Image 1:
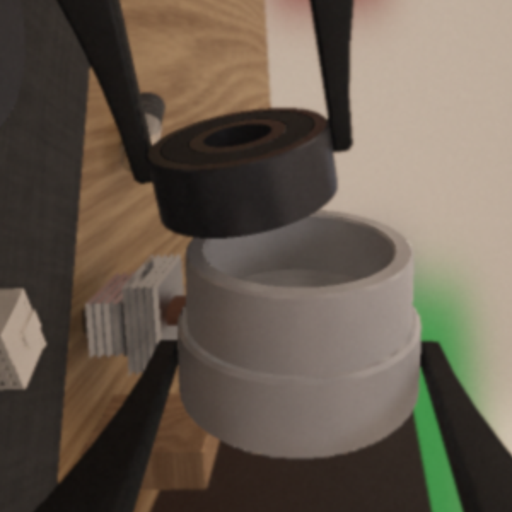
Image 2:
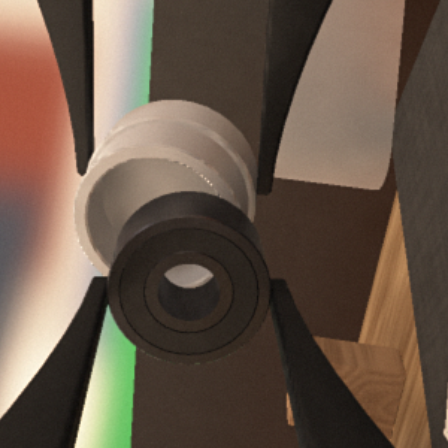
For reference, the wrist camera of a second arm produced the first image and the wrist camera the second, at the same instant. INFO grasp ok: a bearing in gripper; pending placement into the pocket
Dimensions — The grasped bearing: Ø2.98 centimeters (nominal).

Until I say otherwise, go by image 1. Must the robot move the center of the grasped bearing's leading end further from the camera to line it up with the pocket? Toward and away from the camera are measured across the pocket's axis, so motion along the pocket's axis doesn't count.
no
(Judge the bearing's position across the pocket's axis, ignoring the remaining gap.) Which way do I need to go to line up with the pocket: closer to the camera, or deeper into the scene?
Closer to the camera.
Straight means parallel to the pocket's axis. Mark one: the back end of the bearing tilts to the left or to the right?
left
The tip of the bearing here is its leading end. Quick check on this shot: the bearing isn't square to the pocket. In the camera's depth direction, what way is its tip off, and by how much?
Away from the camera, 4°
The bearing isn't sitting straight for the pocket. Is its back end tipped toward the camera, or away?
Toward
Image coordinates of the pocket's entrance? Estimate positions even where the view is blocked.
[299, 245]
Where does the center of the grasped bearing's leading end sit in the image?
[249, 196]
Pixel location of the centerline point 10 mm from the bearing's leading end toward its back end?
[238, 139]
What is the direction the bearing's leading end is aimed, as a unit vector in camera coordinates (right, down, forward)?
[0.16, 0.96, 0.24]
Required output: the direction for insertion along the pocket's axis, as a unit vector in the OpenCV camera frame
[0.00, 0.99, 0.16]
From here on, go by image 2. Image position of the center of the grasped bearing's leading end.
[189, 261]
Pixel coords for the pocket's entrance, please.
[156, 225]
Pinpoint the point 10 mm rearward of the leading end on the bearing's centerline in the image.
[188, 290]
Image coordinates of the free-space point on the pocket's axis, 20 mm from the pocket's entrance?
[131, 283]
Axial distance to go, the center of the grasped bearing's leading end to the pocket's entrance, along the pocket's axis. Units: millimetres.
7.4 mm
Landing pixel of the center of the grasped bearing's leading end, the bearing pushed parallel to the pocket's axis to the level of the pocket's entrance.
[195, 241]
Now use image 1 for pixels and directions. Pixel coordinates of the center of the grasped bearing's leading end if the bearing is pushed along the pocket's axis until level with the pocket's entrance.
[249, 239]
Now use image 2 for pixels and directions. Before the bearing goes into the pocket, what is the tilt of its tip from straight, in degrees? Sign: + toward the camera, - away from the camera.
-7°
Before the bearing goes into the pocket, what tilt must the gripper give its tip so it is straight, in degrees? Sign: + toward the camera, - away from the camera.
+7°
